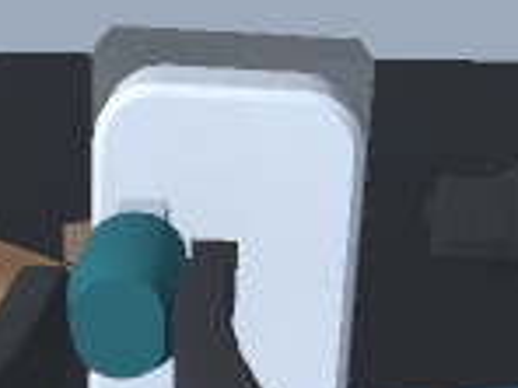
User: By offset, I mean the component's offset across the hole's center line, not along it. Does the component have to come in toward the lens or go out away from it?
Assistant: out
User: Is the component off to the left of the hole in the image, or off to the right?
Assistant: It's off to the left.
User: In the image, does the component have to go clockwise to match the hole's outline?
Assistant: Yes.
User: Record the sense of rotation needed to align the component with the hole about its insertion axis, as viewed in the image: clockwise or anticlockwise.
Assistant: clockwise
